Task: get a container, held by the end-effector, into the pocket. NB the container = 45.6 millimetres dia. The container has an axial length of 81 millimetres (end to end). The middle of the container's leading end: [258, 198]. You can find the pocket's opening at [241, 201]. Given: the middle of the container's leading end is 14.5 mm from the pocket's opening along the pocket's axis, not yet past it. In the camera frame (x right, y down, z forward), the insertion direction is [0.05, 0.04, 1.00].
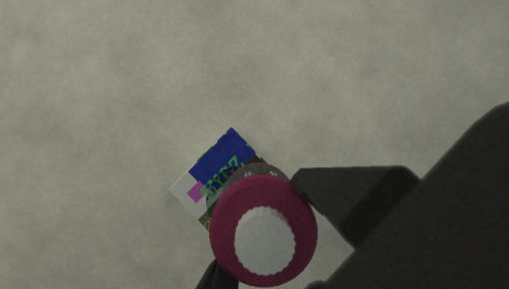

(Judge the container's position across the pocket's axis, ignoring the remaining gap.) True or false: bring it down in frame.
True
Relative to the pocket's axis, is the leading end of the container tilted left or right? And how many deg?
1° left
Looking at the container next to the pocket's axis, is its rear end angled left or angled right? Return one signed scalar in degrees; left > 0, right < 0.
-1
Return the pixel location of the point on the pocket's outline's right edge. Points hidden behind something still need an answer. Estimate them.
[277, 202]
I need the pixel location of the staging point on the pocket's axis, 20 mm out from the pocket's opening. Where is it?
[240, 208]
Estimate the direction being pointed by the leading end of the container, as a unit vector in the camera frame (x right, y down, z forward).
[0.03, 0.03, 1.00]
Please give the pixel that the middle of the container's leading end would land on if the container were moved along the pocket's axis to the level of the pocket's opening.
[258, 193]
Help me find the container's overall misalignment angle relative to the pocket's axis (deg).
1
